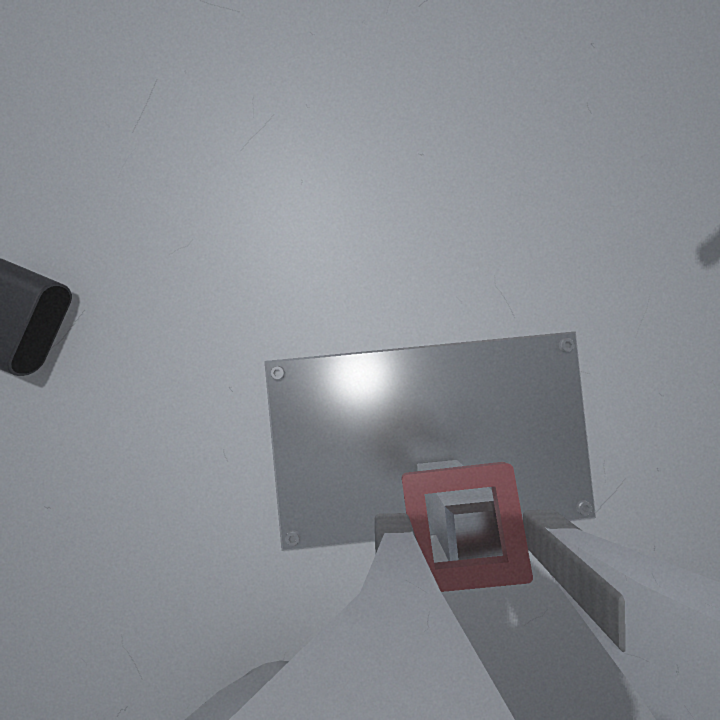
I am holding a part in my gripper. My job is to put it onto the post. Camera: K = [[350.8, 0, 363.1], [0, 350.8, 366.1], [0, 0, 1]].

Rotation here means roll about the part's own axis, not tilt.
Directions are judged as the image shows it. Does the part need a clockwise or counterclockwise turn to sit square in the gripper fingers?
Clockwise

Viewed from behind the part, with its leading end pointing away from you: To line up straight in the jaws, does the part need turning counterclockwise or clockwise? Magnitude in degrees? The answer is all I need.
5.7 degrees clockwise
